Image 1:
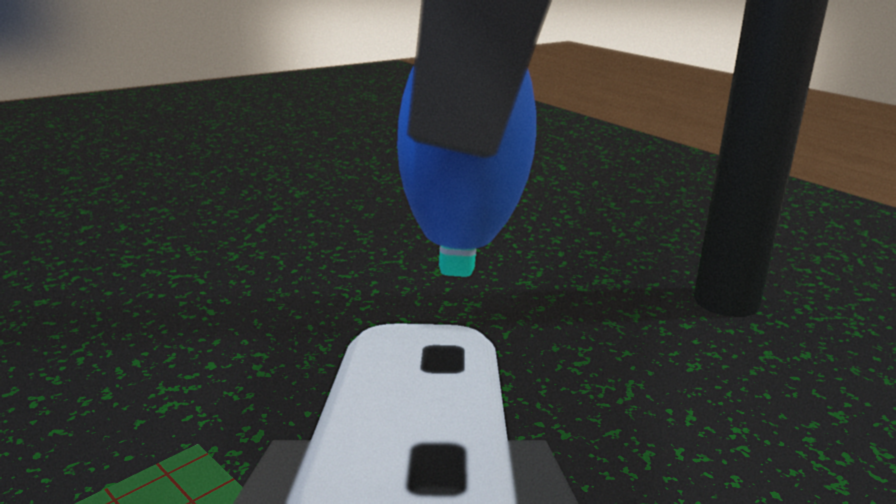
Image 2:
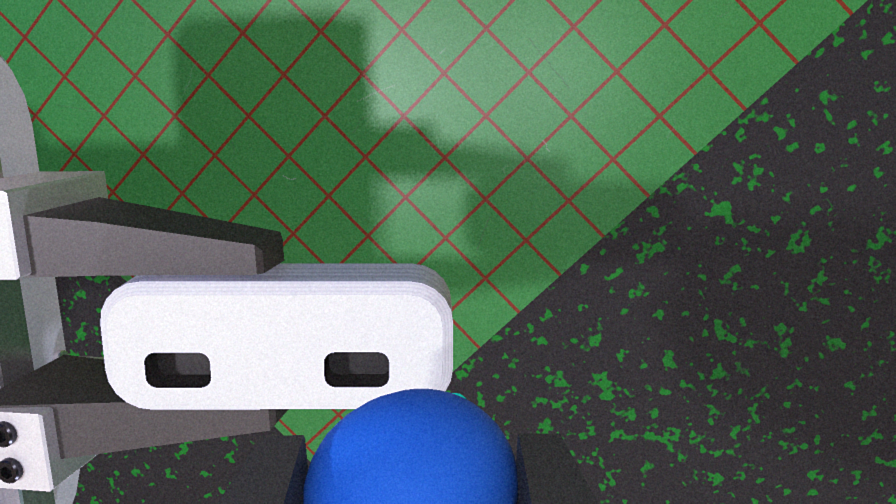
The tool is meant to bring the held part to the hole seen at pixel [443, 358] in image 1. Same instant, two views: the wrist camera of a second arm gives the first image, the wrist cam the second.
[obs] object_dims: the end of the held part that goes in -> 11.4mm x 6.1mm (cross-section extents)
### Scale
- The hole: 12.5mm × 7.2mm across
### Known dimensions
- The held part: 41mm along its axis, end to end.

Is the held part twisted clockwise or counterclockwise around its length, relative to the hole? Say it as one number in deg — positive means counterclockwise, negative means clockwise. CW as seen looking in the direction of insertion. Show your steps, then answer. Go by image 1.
Across its leading end, its midline runs from [441, 263] to [470, 265]
Matched to the hole, that would run from [441, 263] to [470, 265]
So it's rolled about 0°
So: 0

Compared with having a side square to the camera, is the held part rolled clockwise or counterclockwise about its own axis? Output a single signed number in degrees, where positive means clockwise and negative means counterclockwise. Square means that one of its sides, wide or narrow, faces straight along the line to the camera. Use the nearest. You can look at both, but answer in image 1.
-1

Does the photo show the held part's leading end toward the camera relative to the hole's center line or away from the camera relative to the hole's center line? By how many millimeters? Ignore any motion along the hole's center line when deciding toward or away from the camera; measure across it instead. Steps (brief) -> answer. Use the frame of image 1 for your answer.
Image 1: leading end at [456, 264], hole at [443, 358]
Image 2: leading end at [437, 405], hole at [356, 369]
Let g be the gap along the axis, d the offset away from image 1's camera, and s the offset to the right in image 1
s ≈ 2.0 mm
In image 1 it looks 16.8 mm out along the axis: 0.93 g + 0.38 d = 16.8
In image 2 it looks 15.3 mm across the axis (right is positive): 0.96 d + 0.27 s = 15.3
Solving: g = 11.8 mm, d = 15.4 mm
So: 15.4 mm away

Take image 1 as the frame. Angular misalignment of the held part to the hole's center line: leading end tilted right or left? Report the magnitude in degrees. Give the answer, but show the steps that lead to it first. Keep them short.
Leading end at [456, 264]
20 mm back along its center line: [464, 156]
If it were straight, that would be at [458, 152]
The difference has a component of 6.3 px right
At about 5.84 px/mm, that's 6.3 / 5.84 = 1.1 mm
Its rear end leans asin(1.1 / 20) = 3° that way, so its leading end points left
So: 3° left

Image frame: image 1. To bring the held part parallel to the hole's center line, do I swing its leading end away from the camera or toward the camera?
Toward
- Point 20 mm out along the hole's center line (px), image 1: [444, 239]
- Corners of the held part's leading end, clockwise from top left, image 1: [442, 252], [470, 254], [471, 276], [440, 274]
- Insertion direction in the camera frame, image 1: [-0.02, 0.97, 0.24]
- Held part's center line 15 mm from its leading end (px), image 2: [422, 451]
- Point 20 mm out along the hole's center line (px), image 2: [344, 416]
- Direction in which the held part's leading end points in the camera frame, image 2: [0.14, -0.28, 0.95]
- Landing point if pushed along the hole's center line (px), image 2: [437, 378]
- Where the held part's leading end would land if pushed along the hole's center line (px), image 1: [455, 326]
